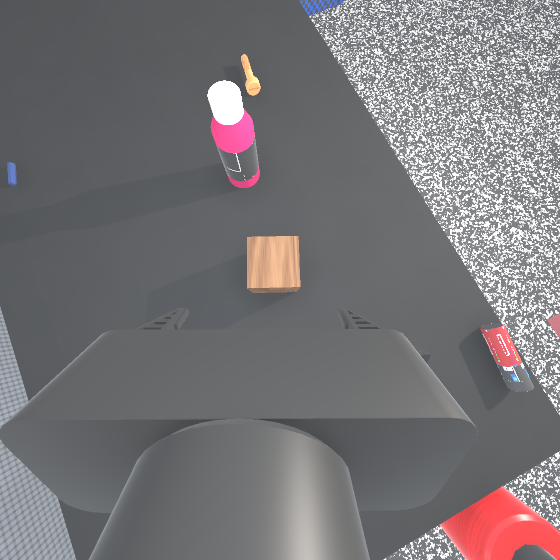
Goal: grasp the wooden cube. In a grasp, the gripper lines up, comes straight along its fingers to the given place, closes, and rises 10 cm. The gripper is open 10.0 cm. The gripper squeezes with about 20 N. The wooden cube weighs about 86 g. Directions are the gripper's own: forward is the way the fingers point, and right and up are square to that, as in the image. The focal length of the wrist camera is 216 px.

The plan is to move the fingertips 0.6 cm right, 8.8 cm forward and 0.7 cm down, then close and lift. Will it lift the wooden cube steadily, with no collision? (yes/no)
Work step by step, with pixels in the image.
Open fingertips: [227, 268] and [322, 268]
Their height above the table: 3.9 cm
Way in: clear.
The fingers overlap it by 1.7 cm from their tips.
Width at the pads: 5.2 cm
Once gripped, the pads press on it head-on.
Weight: about 86 g
Center of mass: [273, 266]
The pads can hold that.
Answer: yes

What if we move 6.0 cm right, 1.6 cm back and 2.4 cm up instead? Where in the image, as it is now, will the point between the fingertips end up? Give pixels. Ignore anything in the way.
[367, 290]

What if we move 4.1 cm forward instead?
[266, 282]
